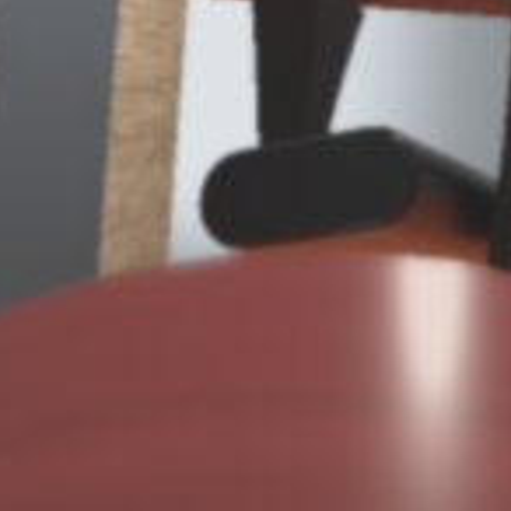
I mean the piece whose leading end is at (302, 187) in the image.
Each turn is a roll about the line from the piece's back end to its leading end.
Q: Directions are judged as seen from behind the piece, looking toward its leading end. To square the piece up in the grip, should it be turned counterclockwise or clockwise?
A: Counterclockwise

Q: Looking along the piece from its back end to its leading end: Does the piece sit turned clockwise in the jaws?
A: Yes

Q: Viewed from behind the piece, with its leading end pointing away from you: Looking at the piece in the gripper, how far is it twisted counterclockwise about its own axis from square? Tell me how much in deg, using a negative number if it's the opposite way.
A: -16

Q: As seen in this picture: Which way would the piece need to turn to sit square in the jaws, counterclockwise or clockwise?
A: Clockwise
